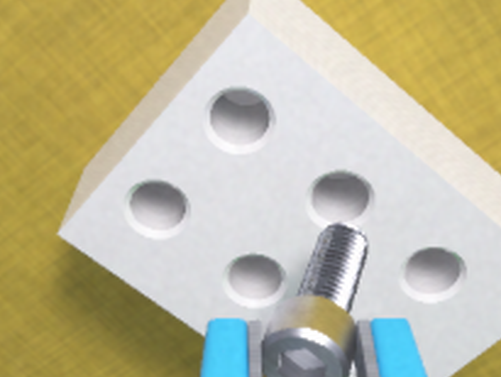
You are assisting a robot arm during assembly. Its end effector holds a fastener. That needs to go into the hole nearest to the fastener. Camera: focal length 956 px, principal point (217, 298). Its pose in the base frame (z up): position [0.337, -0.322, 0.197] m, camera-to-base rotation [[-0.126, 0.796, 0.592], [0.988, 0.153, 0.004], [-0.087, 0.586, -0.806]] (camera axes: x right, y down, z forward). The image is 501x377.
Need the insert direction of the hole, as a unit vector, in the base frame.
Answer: [0.00, 0.00, -1.00]
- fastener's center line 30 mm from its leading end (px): (312, 338)
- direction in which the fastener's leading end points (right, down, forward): [0.28, -0.59, 0.76]
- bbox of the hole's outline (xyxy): [311, 176, 369, 226]
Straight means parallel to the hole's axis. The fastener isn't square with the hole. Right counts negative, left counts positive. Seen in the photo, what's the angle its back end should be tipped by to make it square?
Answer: -11°
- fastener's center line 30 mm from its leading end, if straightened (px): (347, 338)
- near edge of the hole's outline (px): (339, 176)
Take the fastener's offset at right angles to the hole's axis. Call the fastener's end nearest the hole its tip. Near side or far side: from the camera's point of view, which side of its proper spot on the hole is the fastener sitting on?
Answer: Far side
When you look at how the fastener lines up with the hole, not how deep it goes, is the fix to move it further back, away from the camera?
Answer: No
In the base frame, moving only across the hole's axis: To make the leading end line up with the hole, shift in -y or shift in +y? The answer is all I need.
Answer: -y
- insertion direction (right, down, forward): [0.09, -0.59, 0.81]
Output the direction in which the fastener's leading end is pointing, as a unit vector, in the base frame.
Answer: [-0.05, 0.19, -0.98]
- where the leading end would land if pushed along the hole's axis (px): (343, 216)
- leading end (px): (344, 242)
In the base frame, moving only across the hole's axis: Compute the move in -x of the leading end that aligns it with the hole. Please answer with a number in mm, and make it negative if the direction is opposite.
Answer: 3
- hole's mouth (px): (340, 201)
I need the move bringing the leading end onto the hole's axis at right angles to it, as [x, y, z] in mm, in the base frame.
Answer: [-3.3, -1.3, 0.0]
